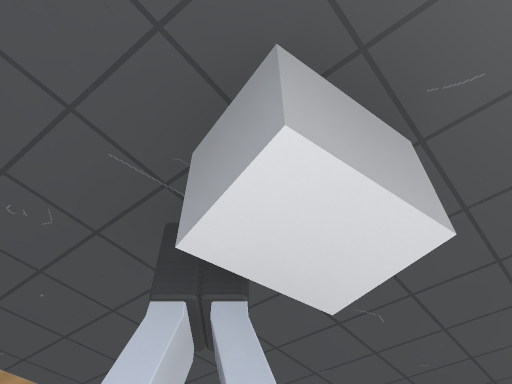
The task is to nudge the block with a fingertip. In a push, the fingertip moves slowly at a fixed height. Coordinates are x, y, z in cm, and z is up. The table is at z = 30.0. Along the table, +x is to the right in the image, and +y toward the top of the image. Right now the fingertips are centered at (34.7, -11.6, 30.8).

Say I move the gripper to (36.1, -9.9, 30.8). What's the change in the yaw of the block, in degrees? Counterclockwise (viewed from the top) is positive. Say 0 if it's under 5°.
0
